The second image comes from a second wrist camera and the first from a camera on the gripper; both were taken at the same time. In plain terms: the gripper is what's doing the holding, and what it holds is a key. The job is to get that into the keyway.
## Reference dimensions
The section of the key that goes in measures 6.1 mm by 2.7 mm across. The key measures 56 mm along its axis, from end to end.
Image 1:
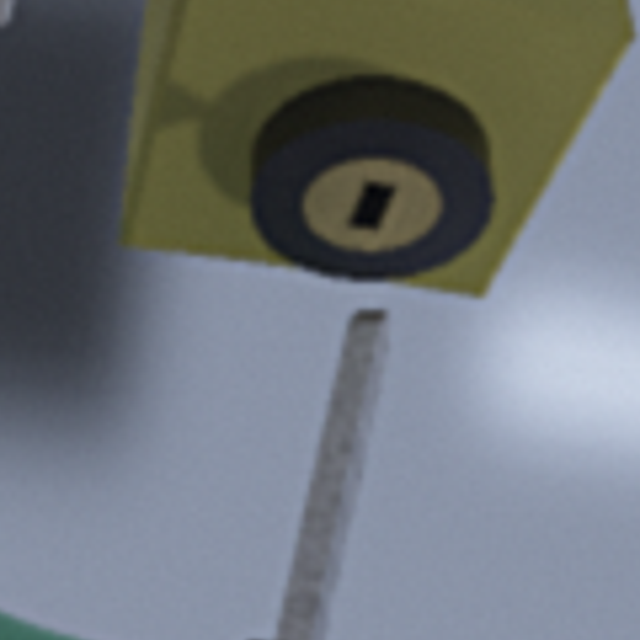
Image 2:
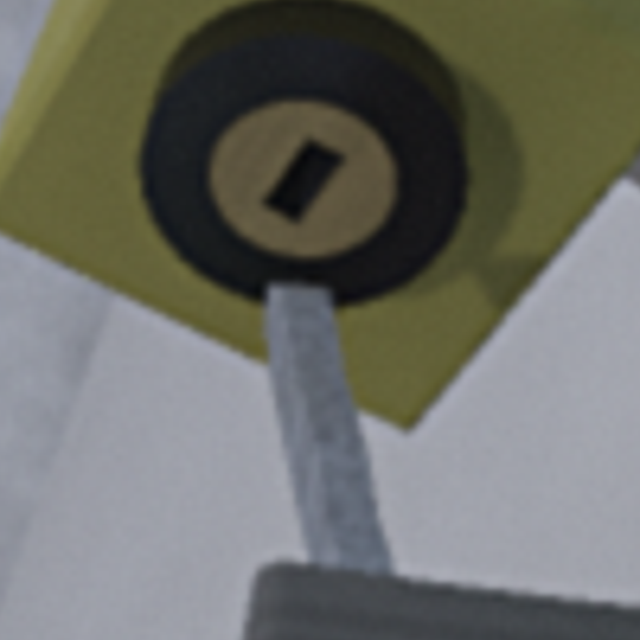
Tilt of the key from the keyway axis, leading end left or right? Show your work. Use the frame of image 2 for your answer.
Leading end at (290,298)
20 mm back along its center line: (345,537)
If it were straight, that would be at (263,535)
The difference has a component of 82.2 px right
At about 19.81 px/mm, that's 82.2 / 19.81 = 4.1 mm
Its rear end leans asin(4.1 / 20) = 12° that way, so its leading end points left
So: Left

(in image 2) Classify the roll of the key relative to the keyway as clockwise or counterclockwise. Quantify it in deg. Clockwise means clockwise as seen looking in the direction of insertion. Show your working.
Across its leading end, its midline runs from (268,297) to (312,298)
Matched to the keyway, that would run from (271,290) to (309,305)
So it's rolled about 21° counterclockwise
So: Counterclockwise, 21 degrees

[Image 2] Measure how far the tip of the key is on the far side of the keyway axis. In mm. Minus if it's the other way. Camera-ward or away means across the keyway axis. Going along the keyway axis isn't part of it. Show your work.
Image 2: leading end at (290,298), keyway at (302,180)
Image 1: leading end at (374,315), keyway at (372,205)
Let g be the gap along the axis, d the offset away from image 2's camera, and s the offset to the right in image 2
s ≈ 0.1 mm
In image 2 it looks 7.1 mm out along the axis: 0.56 g + 0.83 d = 7.1
In image 1 it looks 9.5 mm out along the axis: 0.73 g - 0.67 d + 0.08 s = 9.5
Solving: g = 12.9 mm, d = -0.1 mm
So: -0.1

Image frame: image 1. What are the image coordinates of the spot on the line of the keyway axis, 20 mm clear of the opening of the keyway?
(377,383)

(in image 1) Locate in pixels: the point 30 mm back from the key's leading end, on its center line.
(303,632)

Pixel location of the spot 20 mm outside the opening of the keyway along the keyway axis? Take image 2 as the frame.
(279,375)

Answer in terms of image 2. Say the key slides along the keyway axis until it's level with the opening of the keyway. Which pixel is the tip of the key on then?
(304,180)

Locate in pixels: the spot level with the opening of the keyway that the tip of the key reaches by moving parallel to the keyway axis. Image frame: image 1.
(371,206)
